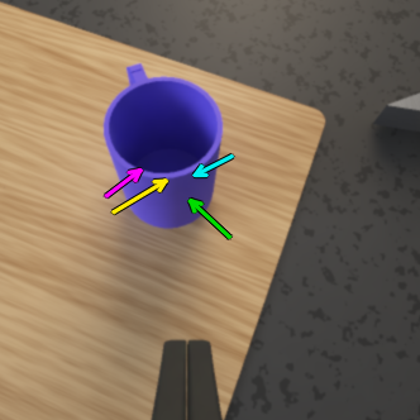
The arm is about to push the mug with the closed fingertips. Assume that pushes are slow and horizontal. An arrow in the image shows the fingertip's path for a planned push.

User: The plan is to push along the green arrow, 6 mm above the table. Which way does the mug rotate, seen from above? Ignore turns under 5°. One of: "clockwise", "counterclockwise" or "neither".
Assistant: neither
